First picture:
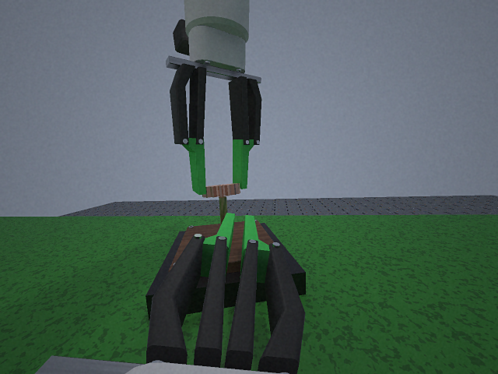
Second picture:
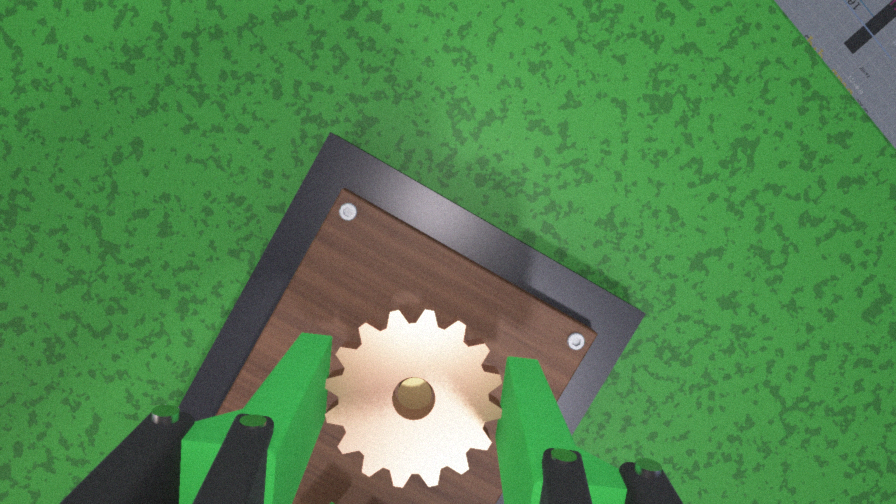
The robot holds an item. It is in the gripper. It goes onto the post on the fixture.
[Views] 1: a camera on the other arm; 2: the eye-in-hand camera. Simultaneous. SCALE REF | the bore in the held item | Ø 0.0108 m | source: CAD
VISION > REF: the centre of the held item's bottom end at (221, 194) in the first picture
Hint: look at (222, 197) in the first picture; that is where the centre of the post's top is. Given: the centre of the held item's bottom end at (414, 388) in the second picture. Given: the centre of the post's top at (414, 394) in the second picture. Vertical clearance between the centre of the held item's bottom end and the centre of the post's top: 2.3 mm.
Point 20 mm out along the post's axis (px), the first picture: (221, 180)
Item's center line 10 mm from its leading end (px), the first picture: (220, 186)
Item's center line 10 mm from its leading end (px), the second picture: (413, 397)
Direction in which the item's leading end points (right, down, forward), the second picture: [-0.02, -0.01, 1.00]
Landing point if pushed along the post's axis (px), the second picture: (415, 386)
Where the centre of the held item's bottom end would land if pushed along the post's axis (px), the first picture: (221, 196)
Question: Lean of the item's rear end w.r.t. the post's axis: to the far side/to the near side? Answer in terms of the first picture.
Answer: Far side
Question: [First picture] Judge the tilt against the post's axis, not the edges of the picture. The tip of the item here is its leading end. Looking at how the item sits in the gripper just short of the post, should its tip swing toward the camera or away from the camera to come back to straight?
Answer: Its tip should swing 5° away from the camera.
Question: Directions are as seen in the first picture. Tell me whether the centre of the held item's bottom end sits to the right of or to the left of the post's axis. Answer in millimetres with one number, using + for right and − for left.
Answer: -1.0
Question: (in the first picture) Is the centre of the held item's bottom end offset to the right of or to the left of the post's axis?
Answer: Left
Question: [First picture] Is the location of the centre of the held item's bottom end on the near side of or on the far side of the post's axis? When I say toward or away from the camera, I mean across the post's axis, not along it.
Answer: Far side
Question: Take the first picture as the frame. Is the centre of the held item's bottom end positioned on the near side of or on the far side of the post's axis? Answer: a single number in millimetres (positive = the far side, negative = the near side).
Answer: 1.9
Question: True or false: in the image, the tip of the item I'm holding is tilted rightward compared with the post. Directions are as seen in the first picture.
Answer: True
